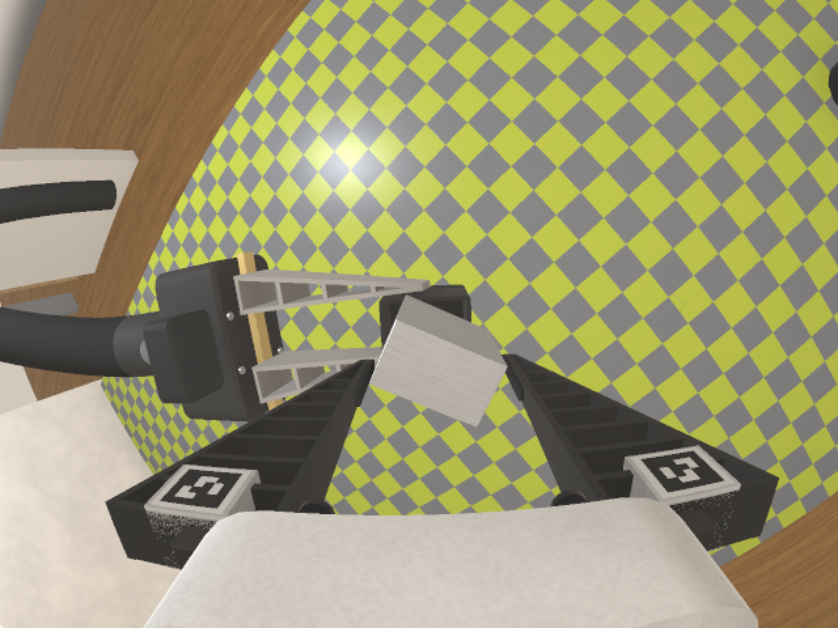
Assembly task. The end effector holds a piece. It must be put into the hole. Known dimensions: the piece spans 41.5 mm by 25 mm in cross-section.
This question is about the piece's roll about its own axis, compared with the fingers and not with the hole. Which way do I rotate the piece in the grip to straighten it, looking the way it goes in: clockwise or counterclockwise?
counterclockwise
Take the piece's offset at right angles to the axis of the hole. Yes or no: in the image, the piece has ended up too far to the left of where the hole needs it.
No
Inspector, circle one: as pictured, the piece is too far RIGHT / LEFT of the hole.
Right
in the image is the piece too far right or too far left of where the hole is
too far right
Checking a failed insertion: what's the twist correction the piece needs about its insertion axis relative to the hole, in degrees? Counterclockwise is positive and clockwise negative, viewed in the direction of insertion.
26°
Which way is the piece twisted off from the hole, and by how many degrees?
Clockwise, 26°
